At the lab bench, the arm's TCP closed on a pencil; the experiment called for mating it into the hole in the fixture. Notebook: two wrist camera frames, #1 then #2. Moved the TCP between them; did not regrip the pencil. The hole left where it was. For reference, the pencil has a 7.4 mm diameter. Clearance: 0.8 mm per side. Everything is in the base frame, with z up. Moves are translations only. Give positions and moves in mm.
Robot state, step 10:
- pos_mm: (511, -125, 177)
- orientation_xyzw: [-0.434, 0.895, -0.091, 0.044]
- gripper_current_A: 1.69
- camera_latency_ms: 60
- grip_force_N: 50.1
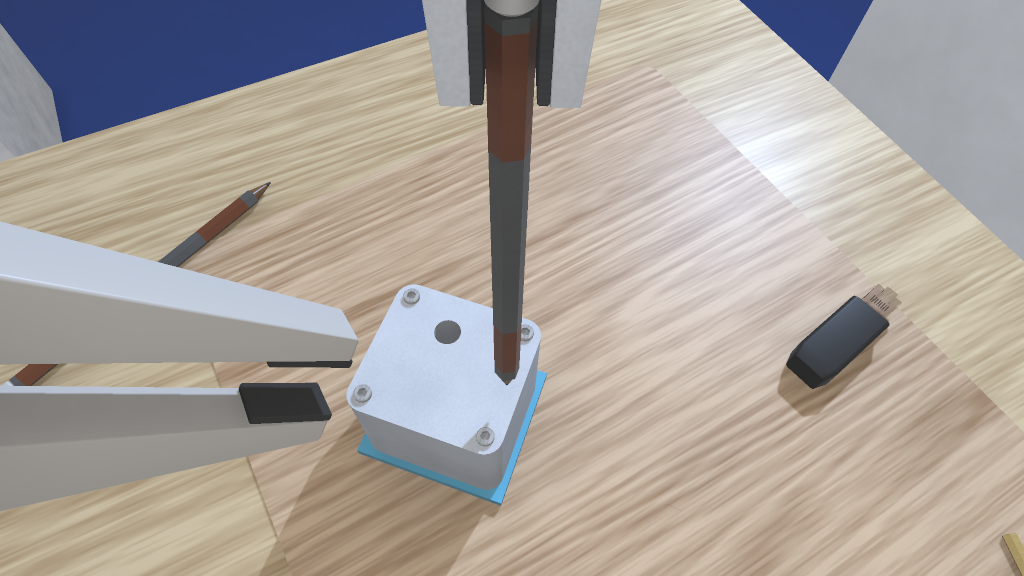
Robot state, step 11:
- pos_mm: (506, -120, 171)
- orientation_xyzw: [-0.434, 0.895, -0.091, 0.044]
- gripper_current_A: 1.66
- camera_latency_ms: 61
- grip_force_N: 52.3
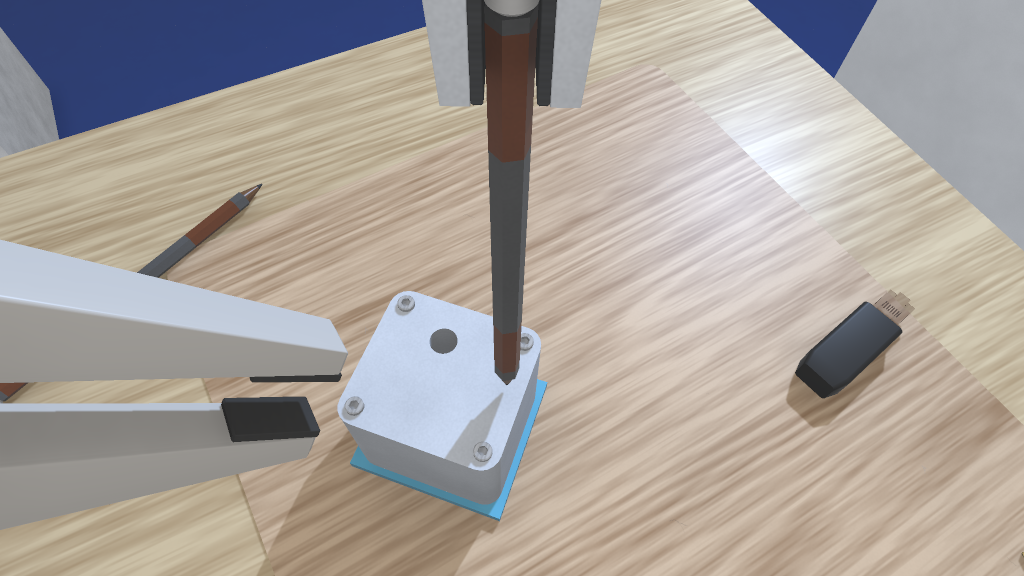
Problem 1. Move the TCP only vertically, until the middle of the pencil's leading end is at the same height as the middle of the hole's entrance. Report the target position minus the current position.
(0, 0, -2)
